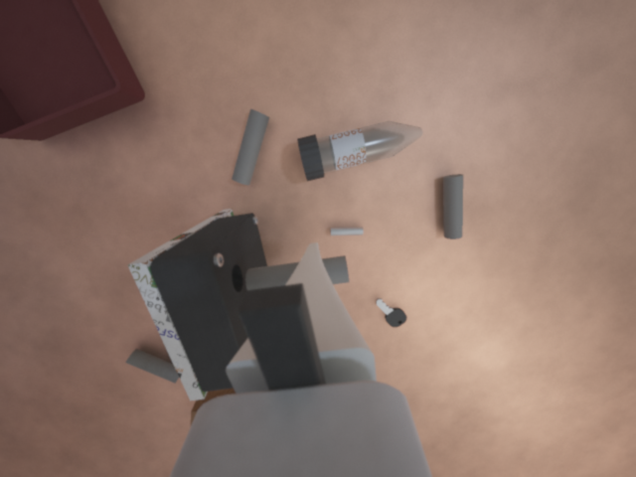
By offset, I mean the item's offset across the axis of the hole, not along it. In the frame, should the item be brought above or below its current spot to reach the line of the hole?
Above

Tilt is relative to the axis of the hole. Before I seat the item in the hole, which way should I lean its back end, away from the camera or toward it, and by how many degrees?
Away from the camera, by 2 degrees.

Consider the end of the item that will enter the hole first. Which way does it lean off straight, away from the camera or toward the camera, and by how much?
Away from the camera, 2°

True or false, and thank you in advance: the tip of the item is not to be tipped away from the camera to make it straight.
True

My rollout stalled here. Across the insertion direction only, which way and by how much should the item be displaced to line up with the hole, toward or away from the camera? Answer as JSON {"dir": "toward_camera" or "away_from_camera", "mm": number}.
{"dir": "toward_camera", "mm": 3.5}

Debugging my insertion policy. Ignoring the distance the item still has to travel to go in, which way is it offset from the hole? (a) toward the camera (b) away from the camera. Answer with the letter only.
b

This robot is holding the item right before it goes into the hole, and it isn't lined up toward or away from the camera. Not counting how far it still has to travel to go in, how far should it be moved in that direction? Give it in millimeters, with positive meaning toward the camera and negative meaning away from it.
+3.5 mm
